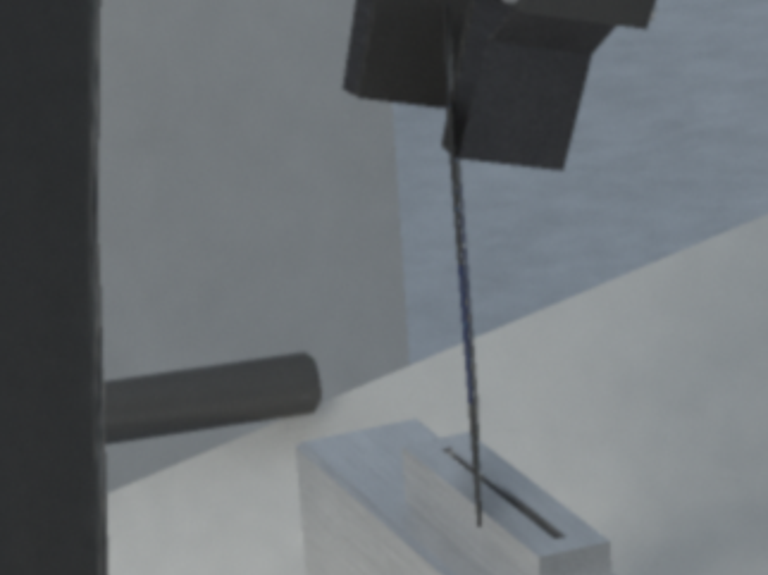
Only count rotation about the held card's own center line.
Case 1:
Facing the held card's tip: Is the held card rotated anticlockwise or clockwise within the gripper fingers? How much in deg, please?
Anticlockwise, 23°
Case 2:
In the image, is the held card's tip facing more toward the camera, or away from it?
Away
